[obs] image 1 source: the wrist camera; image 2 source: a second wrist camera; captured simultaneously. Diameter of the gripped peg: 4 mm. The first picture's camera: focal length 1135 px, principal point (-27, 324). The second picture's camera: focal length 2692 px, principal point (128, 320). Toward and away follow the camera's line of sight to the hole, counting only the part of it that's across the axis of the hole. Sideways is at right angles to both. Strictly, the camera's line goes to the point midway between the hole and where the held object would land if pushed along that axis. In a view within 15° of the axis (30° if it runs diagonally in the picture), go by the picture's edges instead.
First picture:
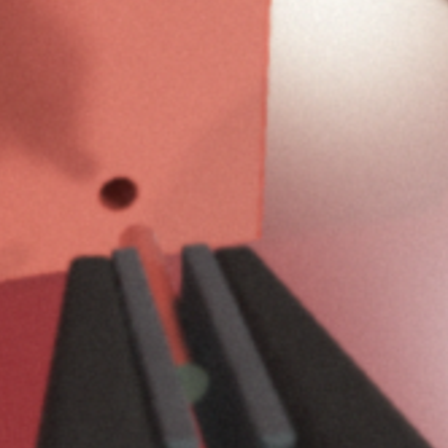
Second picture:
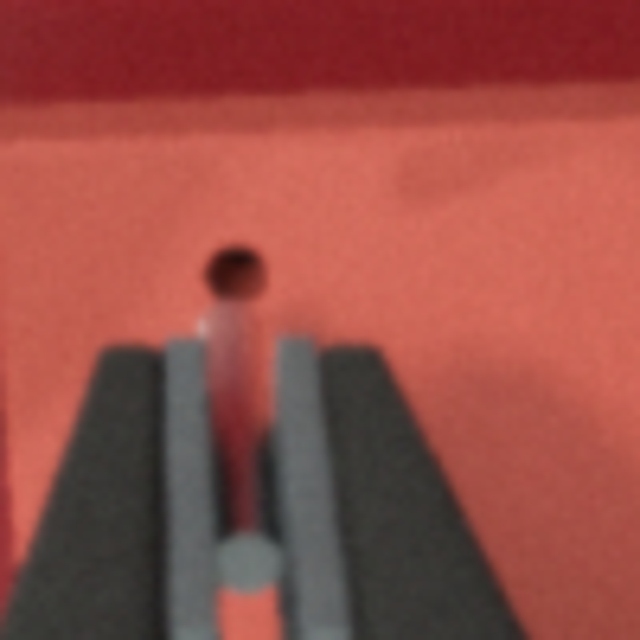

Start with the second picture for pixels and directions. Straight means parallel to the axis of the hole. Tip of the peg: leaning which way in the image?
Left
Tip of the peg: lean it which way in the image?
Right
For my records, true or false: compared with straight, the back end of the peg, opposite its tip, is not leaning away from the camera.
False
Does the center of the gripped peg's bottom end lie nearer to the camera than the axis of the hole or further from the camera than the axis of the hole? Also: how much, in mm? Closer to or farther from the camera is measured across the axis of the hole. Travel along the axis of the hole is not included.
0.0 mm
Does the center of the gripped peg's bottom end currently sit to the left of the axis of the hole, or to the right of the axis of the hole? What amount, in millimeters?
0.0 mm
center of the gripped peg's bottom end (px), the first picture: (137, 241)
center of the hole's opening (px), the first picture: (118, 194)
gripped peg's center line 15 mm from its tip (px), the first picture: (160, 311)
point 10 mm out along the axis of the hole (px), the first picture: (137, 243)
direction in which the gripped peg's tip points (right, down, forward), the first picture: [-0.01, -0.50, 0.87]
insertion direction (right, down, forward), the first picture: [-0.10, -0.61, 0.79]
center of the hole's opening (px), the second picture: (237, 276)
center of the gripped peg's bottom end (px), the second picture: (230, 326)
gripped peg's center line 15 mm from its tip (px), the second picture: (238, 447)
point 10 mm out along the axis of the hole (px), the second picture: (230, 328)
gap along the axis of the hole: 9.6 mm
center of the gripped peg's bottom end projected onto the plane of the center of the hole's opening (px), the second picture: (236, 276)
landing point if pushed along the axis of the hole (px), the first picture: (118, 194)
